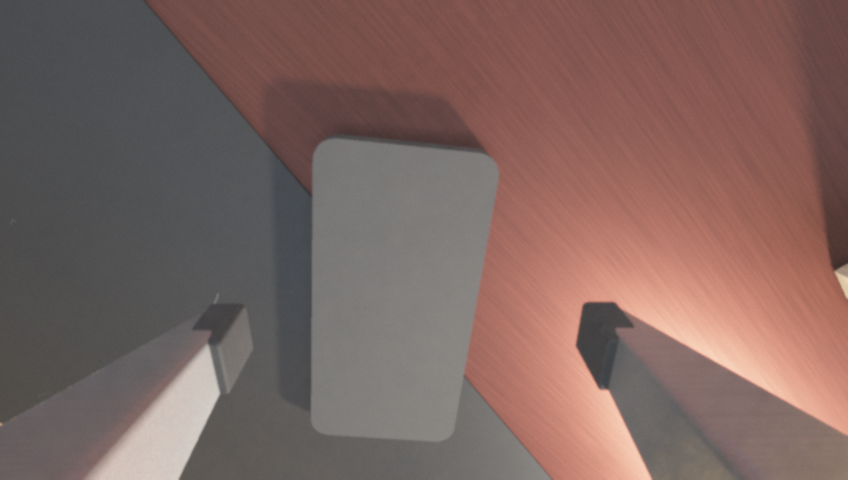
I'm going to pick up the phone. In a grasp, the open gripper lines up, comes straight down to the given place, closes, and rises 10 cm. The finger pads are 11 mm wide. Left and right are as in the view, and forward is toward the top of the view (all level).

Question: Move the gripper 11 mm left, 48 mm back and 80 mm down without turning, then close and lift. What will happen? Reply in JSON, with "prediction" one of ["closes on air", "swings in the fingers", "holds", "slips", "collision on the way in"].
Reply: {"prediction": "closes on air"}

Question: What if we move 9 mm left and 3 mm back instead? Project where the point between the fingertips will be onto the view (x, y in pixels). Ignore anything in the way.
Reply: (379, 335)

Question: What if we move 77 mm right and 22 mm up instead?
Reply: (773, 381)

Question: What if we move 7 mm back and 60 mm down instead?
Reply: (415, 252)

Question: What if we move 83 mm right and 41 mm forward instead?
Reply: (788, 167)
